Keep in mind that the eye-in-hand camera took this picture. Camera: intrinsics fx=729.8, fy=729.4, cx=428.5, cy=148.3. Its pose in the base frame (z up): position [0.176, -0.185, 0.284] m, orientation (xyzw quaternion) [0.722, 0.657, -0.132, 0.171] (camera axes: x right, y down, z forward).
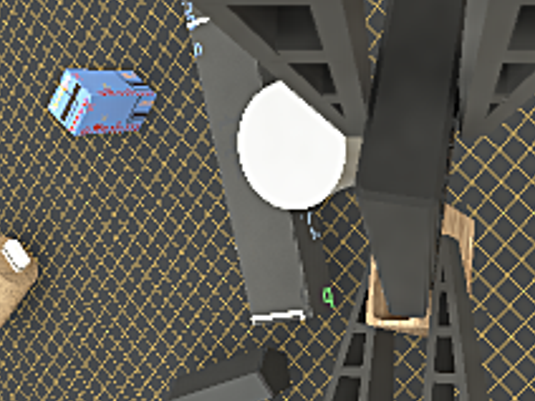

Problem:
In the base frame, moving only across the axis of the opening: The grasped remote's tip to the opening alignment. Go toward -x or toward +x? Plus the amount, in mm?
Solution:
-x, 2.6 mm
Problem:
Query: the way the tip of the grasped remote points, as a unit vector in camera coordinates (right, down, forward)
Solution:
[-0.02, 0.34, 0.94]
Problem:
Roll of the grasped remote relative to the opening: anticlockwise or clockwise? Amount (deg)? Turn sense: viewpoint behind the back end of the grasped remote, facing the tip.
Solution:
Clockwise, 3°
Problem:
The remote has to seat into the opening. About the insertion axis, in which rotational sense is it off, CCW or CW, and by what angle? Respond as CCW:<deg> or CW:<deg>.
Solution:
CW:3
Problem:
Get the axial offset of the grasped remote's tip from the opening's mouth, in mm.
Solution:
14.1 mm
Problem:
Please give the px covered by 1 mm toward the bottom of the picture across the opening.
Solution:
2.9
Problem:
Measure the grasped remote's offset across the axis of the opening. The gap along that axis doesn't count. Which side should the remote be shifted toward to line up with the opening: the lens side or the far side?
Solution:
the far side
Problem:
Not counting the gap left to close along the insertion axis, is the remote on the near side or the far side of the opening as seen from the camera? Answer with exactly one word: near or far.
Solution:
near
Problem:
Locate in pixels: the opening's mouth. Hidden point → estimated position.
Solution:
x=398, y=257
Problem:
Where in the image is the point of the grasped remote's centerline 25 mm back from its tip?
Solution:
x=415, y=240
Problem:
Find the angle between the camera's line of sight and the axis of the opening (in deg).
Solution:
30°
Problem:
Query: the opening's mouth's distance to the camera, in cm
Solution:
25.7 cm
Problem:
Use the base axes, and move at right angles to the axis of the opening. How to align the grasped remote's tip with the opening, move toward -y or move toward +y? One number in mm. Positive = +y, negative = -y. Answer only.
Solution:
-14.0
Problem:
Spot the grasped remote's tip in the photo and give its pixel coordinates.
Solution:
x=415, y=256
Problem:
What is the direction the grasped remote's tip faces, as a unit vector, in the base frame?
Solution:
[0.36, -0.44, -0.82]
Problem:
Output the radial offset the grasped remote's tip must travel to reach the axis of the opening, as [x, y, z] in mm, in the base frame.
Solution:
[-2.6, -14.0, -1.1]
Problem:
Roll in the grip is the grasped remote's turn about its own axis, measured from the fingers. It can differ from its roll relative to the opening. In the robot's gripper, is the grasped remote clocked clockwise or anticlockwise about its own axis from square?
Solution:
Clockwise
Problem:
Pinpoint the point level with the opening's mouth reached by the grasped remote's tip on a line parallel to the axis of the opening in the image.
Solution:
x=434, y=264
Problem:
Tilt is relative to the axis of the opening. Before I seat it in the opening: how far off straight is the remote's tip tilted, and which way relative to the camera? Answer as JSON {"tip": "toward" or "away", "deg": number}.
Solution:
{"tip": "away", "deg": 24}
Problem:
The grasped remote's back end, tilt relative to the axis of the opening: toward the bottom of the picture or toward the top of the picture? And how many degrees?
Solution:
Up, 10°
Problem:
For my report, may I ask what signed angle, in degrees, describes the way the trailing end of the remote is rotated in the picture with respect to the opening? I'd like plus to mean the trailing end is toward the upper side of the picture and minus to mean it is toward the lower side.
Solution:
+10°
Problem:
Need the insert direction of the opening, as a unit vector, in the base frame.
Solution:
[0.39, 0.00, -0.92]
